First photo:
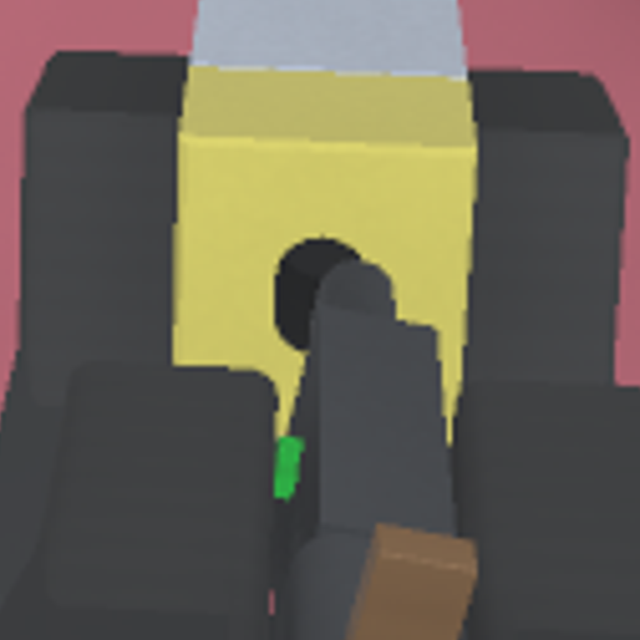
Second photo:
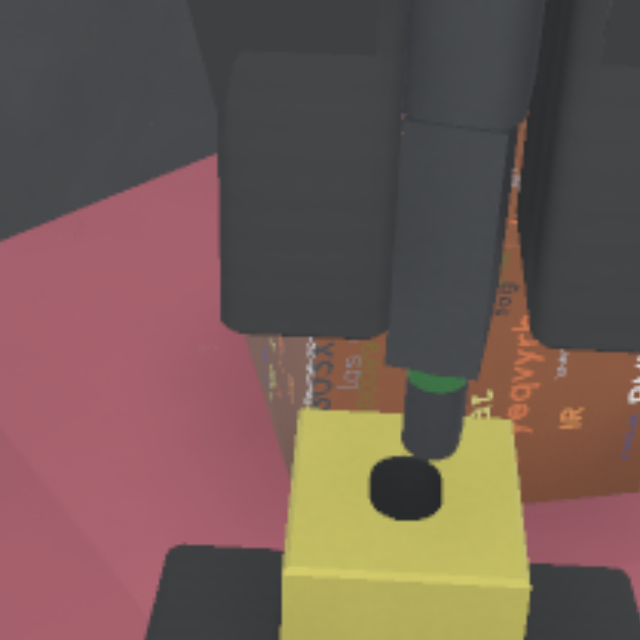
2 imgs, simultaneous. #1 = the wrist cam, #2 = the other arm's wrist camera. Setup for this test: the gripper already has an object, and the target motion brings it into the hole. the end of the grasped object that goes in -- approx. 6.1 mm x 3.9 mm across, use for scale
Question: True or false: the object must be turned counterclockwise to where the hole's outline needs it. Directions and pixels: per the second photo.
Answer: True
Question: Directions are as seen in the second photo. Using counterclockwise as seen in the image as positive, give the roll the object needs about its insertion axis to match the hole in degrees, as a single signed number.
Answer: 10
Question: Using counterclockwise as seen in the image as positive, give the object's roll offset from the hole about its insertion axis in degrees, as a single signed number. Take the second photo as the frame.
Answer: -10
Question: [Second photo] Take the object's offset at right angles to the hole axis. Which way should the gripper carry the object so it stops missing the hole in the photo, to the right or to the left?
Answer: It should carry it to the left.
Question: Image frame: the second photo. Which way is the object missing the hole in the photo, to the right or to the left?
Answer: It's missing it to the right.
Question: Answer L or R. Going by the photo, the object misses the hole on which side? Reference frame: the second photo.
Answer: R
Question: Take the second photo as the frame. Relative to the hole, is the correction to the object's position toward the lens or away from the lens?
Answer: Toward the lens
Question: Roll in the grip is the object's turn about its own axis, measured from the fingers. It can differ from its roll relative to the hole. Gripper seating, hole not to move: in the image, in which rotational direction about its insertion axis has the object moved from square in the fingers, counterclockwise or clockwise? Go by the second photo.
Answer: Clockwise
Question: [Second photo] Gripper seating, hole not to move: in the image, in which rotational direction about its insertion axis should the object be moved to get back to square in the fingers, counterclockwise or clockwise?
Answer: Counterclockwise
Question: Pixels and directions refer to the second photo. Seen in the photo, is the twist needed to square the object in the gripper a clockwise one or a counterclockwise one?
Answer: It's a counterclockwise twist.
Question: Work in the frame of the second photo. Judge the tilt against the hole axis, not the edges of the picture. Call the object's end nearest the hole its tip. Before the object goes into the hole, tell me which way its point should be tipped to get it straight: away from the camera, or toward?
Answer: Toward
